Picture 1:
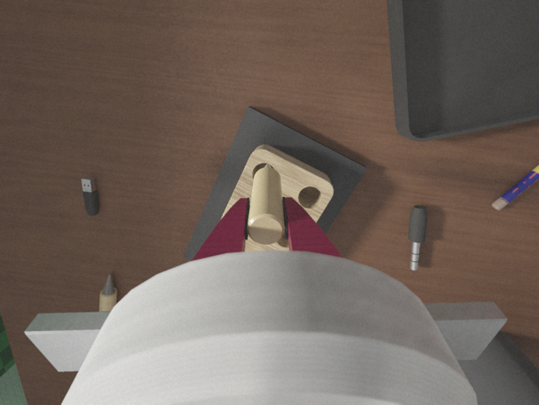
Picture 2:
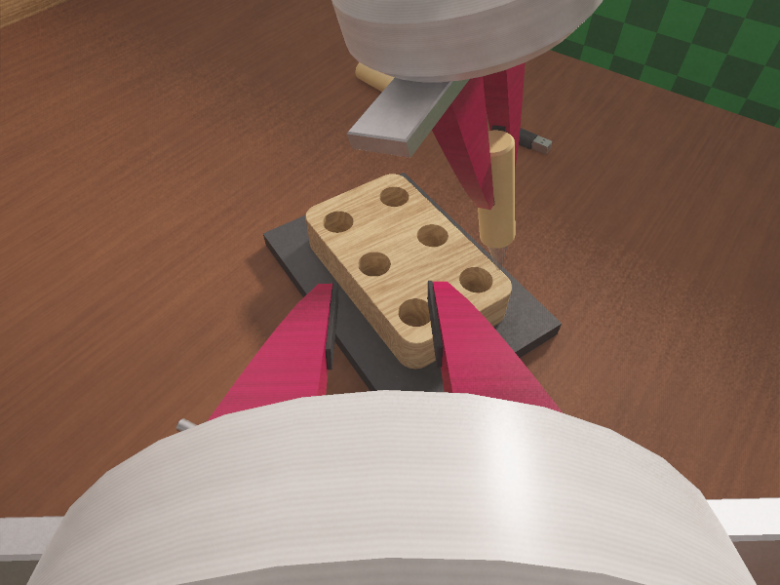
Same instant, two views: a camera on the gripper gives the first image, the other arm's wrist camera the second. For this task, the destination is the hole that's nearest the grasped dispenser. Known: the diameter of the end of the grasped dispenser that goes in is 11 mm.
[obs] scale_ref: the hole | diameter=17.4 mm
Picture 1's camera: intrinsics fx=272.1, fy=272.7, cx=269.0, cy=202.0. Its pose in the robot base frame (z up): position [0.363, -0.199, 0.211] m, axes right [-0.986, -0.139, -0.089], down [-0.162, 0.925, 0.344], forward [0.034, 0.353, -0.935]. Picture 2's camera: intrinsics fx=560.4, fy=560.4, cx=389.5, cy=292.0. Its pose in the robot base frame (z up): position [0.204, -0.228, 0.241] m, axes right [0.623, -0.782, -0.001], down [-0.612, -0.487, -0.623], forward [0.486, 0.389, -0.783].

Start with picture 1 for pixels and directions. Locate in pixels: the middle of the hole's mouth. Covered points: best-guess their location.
[264, 174]
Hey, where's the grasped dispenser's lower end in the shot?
[267, 165]
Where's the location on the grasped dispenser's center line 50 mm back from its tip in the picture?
[266, 203]
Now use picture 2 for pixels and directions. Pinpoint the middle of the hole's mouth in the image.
[476, 279]
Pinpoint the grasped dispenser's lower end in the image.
[498, 268]
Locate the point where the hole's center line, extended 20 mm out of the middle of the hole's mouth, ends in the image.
[480, 253]
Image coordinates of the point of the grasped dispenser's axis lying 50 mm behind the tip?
[495, 188]
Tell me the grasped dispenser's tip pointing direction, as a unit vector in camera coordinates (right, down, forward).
[0.17, 0.62, 0.76]
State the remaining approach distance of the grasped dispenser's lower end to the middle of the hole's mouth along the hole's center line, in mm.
20 mm
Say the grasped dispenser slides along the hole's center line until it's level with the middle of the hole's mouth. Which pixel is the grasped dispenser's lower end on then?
[492, 294]
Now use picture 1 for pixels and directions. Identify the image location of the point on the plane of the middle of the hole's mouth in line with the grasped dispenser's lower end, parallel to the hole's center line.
[270, 159]
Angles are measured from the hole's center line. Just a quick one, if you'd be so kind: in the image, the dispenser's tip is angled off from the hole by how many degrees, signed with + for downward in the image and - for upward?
-9°
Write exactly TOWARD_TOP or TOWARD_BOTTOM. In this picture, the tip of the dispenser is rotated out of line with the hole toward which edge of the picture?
TOWARD_TOP
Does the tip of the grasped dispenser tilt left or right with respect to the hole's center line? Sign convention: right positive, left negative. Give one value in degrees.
-5
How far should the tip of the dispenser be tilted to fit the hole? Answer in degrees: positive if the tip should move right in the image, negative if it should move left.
+5°
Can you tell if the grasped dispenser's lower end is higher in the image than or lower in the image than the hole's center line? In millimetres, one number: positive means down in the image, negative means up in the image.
-11
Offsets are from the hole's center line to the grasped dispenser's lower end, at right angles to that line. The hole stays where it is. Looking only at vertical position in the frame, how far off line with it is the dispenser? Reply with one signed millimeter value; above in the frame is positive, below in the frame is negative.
+11 mm
